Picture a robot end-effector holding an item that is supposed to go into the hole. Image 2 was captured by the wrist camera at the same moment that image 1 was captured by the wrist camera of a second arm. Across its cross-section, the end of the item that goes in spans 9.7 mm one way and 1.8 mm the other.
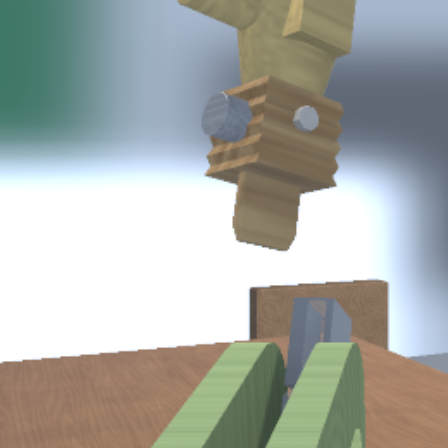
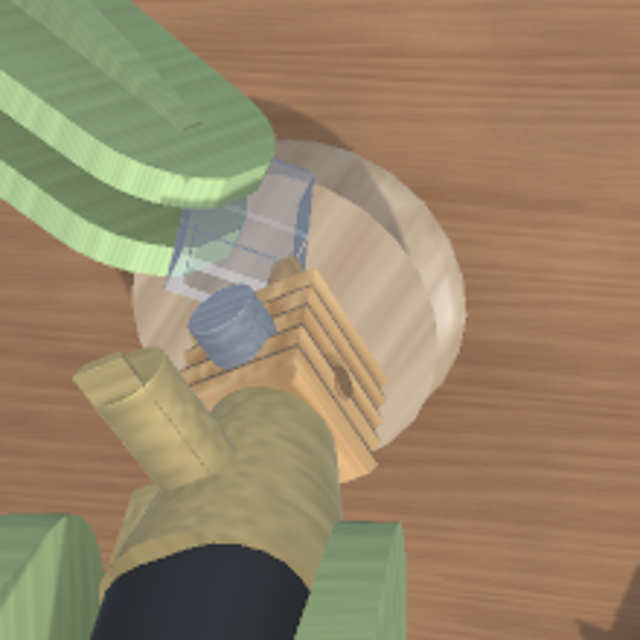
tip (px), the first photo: (262, 245)
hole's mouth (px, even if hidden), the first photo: (324, 309)
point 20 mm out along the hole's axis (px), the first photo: (339, 158)
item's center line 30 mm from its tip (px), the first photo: (288, 39)
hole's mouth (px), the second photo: (233, 292)
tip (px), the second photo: (307, 288)
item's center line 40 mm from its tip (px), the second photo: (230, 624)
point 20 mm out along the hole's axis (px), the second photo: (211, 428)
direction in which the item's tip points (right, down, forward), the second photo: [0.00, -0.52, 0.85]
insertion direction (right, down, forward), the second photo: [-0.08, -0.54, 0.84]
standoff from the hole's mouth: 9.2 mm
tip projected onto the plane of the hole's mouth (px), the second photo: (313, 231)
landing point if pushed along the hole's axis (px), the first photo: (253, 315)
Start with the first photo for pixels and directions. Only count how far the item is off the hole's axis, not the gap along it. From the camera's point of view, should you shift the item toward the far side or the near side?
The near side
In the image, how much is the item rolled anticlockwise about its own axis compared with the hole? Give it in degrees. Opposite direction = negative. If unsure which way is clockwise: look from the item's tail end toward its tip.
-38
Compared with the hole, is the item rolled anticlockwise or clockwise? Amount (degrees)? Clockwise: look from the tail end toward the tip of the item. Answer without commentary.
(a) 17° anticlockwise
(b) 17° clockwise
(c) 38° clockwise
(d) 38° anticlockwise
c
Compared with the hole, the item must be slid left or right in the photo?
Right
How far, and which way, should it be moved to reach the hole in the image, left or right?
8.7 mm right
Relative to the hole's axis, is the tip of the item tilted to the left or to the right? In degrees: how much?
0°
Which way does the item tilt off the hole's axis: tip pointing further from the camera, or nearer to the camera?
further
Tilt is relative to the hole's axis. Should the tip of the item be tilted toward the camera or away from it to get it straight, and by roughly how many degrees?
Toward the camera, 4°
